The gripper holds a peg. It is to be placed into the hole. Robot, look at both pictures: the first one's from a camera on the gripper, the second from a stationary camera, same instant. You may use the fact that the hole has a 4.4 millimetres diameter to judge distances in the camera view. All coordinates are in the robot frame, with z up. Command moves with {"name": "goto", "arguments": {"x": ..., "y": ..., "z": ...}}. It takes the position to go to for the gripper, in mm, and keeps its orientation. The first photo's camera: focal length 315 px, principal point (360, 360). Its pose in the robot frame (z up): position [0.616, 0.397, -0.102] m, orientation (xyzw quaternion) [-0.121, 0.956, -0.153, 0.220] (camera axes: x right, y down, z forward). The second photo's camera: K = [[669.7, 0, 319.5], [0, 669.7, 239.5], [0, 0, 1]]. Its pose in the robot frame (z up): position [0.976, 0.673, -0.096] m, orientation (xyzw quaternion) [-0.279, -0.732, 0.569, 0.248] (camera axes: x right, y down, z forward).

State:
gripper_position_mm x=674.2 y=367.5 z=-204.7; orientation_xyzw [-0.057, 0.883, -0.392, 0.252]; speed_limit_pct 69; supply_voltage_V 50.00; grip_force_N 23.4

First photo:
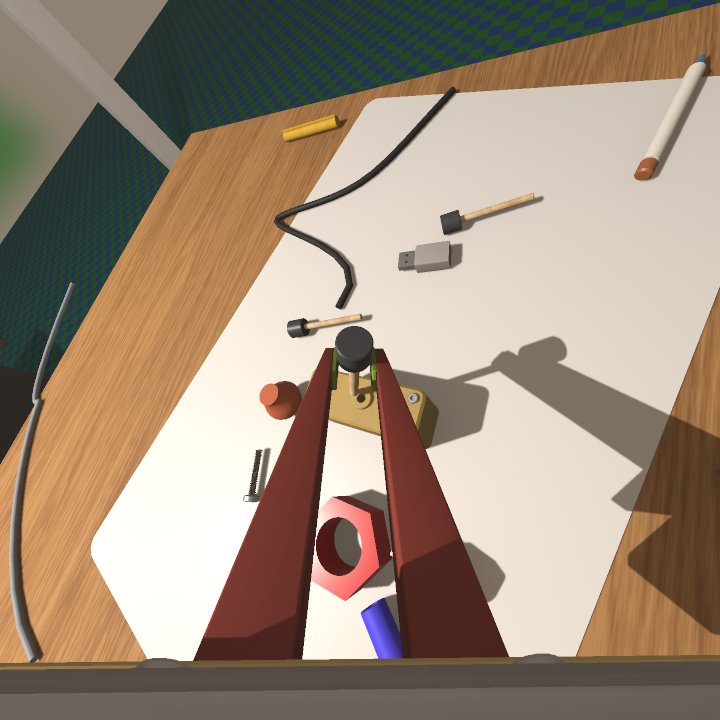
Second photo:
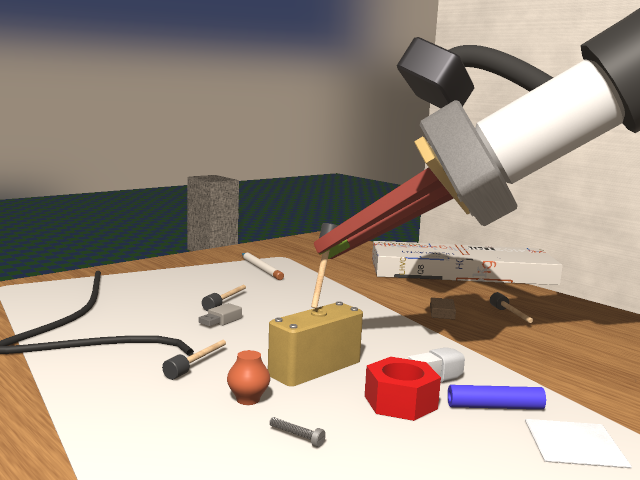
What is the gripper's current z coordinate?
-204.7 mm
